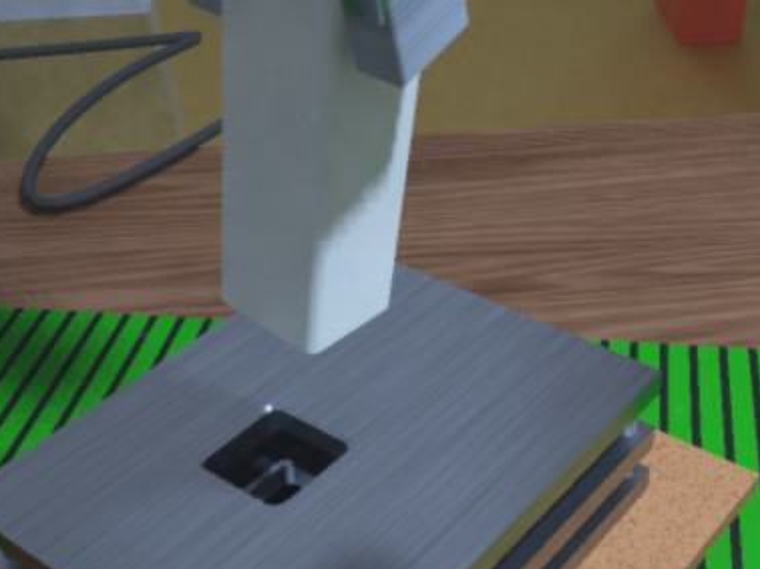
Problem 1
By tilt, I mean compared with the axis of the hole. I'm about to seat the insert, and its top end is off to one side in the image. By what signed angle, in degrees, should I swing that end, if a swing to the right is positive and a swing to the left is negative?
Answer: -10°
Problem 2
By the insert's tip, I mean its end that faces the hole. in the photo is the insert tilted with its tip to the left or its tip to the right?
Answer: left
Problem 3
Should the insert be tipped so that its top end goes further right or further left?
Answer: left
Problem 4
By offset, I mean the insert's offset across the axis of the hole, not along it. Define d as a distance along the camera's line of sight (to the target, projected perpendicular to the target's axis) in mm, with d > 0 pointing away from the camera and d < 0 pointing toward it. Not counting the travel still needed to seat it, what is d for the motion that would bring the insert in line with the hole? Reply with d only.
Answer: 8
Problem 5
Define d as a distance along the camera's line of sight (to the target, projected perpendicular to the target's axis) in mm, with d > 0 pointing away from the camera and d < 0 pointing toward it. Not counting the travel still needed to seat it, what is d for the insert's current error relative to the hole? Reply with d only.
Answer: -8
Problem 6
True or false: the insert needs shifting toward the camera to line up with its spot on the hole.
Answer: False
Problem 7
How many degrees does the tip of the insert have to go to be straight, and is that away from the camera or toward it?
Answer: 4°, toward the camera
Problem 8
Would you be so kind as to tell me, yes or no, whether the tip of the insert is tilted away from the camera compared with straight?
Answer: Yes
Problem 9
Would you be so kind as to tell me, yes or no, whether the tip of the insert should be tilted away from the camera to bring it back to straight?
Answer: No
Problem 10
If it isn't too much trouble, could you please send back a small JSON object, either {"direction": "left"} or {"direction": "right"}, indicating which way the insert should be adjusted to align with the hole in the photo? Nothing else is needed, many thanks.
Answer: {"direction": "left"}
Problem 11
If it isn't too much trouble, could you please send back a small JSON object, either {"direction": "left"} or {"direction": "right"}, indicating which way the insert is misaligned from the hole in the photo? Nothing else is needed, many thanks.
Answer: {"direction": "right"}
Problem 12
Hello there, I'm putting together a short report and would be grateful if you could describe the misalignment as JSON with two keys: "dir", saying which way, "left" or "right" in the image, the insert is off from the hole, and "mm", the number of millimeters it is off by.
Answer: {"dir": "right", "mm": 12}
